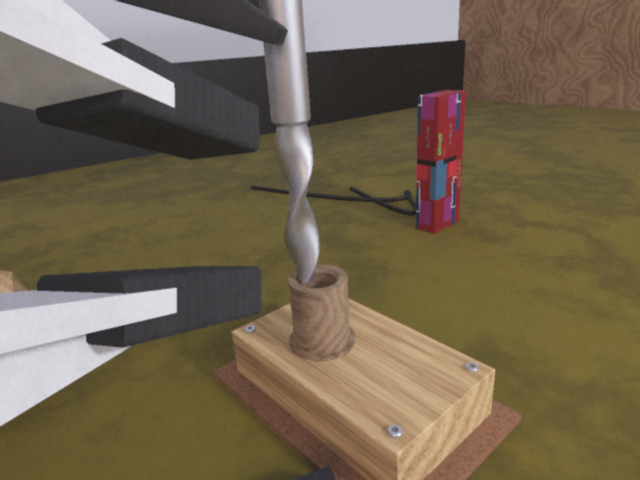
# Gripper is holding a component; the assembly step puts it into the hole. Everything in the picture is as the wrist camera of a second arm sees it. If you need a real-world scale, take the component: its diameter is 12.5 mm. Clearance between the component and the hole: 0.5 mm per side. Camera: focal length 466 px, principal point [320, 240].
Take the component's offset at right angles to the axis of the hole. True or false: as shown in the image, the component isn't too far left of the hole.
False

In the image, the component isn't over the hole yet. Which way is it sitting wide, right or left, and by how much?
Left, 5 mm

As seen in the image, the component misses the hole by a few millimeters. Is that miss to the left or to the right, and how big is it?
To the left, 5 mm

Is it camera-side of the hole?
No.

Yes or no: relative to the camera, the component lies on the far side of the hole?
Yes
